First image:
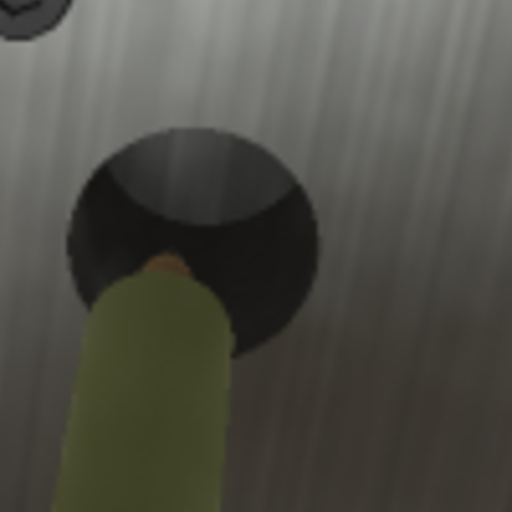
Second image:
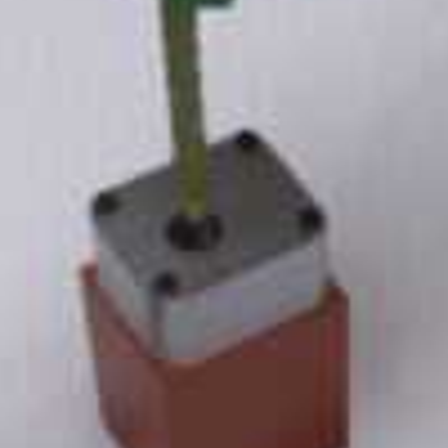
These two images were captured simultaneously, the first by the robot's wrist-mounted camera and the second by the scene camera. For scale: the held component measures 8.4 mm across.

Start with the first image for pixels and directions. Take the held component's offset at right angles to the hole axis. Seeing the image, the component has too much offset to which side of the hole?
The left
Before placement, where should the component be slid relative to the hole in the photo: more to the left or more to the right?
It should be slid more to the right.
